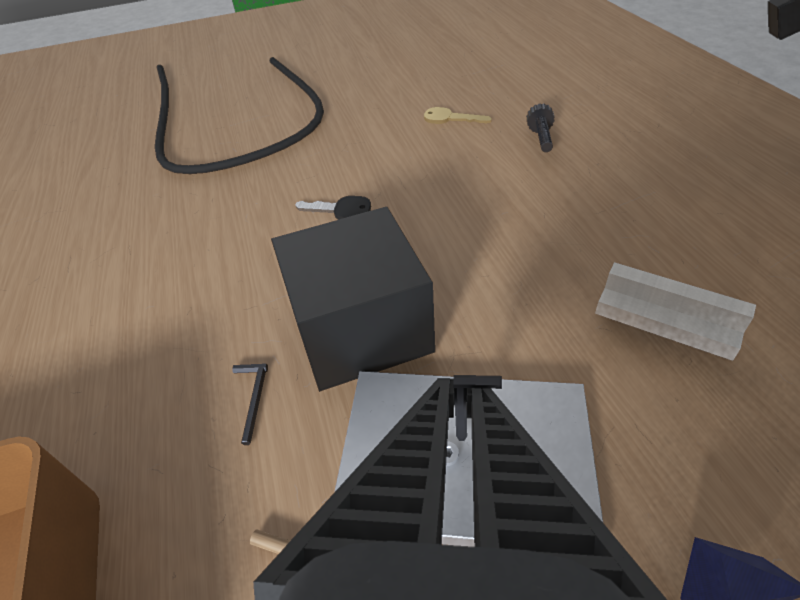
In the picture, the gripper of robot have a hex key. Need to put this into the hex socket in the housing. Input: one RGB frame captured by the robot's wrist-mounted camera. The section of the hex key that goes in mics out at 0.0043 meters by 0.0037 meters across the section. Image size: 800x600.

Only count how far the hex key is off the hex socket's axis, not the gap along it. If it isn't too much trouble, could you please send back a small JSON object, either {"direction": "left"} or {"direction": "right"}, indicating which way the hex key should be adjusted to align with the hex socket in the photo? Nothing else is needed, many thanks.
{"direction": "left"}
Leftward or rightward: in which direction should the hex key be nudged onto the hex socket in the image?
Leftward
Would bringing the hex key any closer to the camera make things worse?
No
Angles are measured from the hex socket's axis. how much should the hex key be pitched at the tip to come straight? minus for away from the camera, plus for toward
+2°
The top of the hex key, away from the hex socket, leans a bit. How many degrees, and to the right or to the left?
2° to the left
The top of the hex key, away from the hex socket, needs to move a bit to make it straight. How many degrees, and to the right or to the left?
2° to the right
